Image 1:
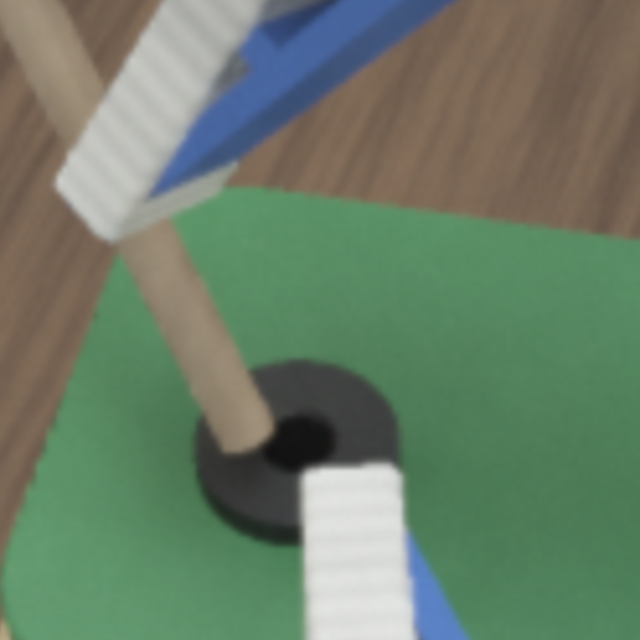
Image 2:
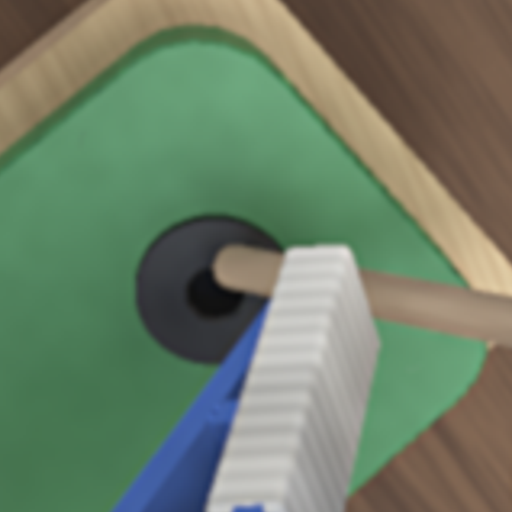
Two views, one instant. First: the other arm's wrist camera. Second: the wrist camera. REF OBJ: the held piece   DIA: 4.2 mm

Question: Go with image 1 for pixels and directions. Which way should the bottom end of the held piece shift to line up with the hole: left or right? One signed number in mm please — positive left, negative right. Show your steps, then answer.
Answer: Leading end at [248, 436], hole at [296, 439]
Gap along the axis ≈ 1.3 mm
Pushed straight in, it lands at [249, 447]
Its miss has a component of 47.7 px left
Scale that way ≈ 13.64 px/mm
Offset = 47.7 / 13.64 = 3.5 mm
Answer: -3.5
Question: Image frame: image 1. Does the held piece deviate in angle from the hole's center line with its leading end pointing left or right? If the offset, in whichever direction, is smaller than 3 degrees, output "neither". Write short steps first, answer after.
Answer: Leading end at [248, 436]
30 mm back along its center line: [53, 58]
If it were straight, that would be at [216, 124]
The difference has a component of 165.9 px left
At about 15.96 px/mm, that's 165.9 / 15.96 = 10.4 mm
Its rear end leans asin(10.4 / 30) = 20° that way, so its leading end points right
Answer: right
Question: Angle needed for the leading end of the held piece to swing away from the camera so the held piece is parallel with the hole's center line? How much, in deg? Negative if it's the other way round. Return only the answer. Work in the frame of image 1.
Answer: 26
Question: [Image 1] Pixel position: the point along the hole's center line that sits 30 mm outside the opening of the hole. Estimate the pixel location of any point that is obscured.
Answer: [275, 132]
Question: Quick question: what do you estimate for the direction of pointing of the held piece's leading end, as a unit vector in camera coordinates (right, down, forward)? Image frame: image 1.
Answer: [0.41, 0.78, 0.48]
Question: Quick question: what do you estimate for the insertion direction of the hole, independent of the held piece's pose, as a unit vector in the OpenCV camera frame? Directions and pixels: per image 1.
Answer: [0.04, 0.55, 0.84]
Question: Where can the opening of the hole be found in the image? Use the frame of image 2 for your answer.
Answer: [217, 294]
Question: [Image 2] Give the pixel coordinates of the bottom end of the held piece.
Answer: [233, 266]
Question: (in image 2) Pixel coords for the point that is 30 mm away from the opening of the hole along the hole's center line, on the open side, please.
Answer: [228, 393]
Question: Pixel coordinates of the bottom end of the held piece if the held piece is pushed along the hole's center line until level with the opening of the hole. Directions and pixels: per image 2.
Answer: [232, 263]
